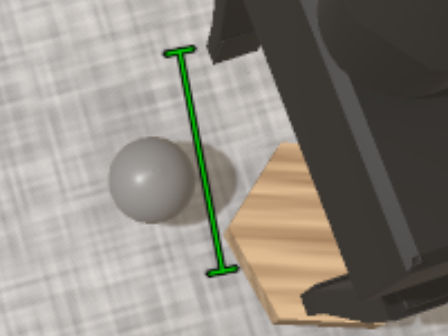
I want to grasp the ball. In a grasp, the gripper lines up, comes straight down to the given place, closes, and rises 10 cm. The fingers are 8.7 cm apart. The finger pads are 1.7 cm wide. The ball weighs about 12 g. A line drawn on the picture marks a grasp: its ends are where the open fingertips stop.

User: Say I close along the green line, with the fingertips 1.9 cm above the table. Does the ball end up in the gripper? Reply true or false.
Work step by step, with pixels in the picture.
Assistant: Open fingertips: (179, 51) and (222, 271)
Way in: clear.
The fingers overlap it by 1.0 cm from their tips.
They meet a corner or a slope.
That's too steep for friction to hold.
Answer: false
